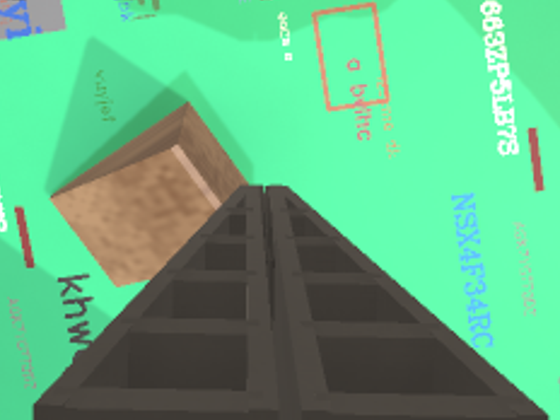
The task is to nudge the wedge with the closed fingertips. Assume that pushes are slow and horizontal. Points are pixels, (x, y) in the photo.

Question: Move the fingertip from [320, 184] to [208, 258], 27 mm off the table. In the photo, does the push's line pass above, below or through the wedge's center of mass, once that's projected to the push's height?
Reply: Below it

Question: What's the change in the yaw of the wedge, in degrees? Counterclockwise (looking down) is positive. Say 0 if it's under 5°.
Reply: -35
